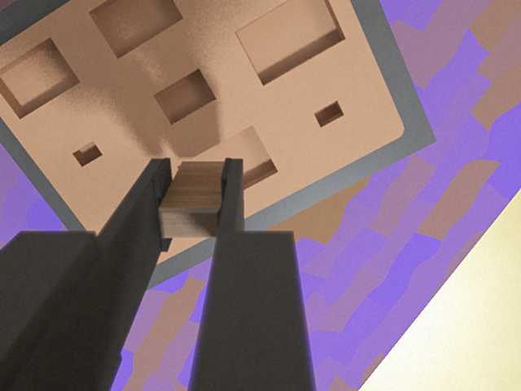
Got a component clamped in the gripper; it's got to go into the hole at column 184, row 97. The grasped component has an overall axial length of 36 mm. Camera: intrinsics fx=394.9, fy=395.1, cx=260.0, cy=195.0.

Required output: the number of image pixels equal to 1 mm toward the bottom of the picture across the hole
2.9
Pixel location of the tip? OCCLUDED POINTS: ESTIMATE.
(207, 172)
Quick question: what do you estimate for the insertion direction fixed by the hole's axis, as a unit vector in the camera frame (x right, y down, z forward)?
[-0.02, -0.32, 0.95]
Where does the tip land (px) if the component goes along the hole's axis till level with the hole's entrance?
(210, 164)
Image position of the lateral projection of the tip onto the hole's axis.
(179, 100)
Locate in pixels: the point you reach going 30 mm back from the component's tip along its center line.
(194, 213)
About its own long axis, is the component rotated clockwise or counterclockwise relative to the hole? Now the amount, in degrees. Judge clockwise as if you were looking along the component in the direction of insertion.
Clockwise, 29 degrees
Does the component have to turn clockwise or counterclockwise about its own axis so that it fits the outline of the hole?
Counterclockwise
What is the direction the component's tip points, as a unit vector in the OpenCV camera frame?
[0.00, -0.43, 0.90]
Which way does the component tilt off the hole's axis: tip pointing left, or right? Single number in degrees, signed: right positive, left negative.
+1
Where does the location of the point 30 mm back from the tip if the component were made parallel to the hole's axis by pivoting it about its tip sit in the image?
(195, 201)
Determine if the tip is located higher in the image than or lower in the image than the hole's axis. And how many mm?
Lower, 24.7 mm
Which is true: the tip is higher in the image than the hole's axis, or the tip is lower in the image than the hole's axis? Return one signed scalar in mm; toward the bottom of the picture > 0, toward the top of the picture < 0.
+24.7
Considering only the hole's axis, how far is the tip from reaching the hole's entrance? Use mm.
Hard to tell when looking along the axis: probably 0 to 15 mm. A side view would settle it.
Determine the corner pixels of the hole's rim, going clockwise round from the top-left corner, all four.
(153, 95), (198, 68), (216, 99), (171, 125)
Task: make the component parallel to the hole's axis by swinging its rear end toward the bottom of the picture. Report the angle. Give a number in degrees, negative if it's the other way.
-7
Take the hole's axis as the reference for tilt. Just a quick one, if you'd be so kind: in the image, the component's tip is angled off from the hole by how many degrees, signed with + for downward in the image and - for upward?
-7°
